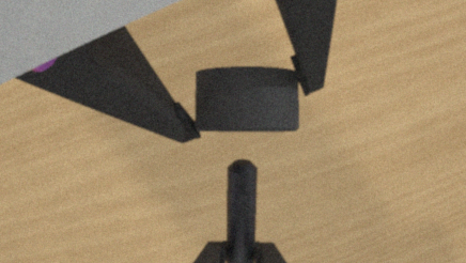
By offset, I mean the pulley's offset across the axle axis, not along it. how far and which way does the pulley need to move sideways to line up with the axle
1.0 mm left
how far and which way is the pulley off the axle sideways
1.0 mm right
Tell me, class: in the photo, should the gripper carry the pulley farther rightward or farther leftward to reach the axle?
It should carry it farther leftward.
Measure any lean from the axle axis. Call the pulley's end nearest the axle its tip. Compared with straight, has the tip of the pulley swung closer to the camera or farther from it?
closer
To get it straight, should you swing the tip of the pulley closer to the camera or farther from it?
farther
